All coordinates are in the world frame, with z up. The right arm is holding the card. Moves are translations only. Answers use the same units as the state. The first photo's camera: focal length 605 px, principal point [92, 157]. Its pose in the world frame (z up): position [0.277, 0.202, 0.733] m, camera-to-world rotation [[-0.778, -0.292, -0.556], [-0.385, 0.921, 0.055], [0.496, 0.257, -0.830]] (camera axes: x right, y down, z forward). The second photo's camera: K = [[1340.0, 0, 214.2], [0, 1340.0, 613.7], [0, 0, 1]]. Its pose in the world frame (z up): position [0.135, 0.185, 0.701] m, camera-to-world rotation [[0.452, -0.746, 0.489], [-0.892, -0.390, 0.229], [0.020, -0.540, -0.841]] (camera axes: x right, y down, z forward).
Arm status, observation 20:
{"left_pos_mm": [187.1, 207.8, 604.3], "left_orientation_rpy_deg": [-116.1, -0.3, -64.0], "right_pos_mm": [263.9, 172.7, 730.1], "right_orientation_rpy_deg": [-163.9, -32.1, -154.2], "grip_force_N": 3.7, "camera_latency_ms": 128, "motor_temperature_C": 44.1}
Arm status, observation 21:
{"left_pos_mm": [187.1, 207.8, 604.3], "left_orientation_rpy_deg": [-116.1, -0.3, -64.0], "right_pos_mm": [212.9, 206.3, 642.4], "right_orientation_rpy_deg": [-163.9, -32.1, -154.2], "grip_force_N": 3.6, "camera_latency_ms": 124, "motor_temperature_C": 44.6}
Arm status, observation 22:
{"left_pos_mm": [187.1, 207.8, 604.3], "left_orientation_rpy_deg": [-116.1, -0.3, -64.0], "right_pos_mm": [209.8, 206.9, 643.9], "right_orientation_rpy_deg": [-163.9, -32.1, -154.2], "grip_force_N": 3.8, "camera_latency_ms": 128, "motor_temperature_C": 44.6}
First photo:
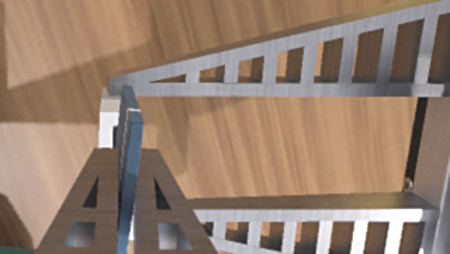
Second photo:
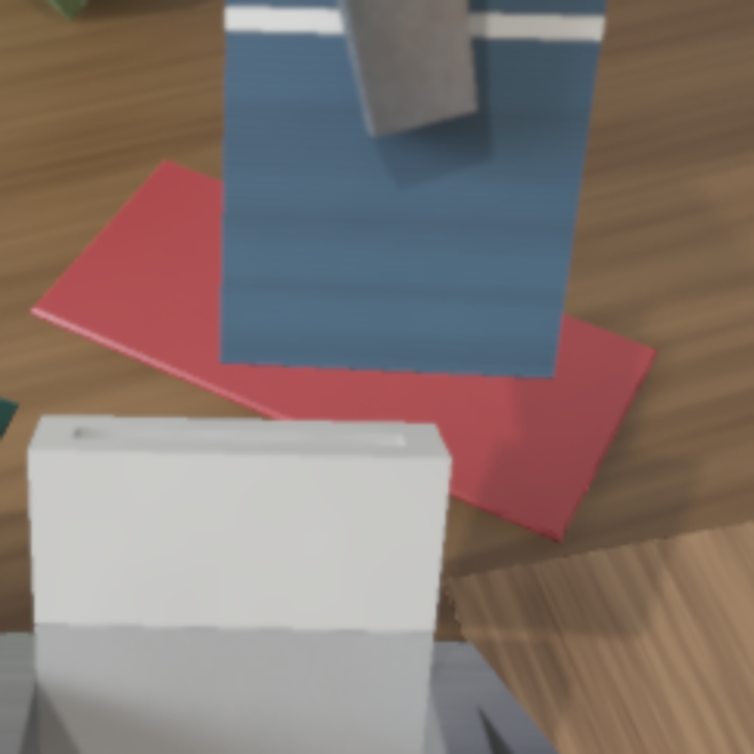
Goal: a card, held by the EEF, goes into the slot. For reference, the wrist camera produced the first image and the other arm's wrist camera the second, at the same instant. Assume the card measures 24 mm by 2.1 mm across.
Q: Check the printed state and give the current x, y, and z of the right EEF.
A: [209.8, 206.9, 643.9]
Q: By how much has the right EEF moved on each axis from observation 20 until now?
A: [-54.1, 34.2, -86.2]
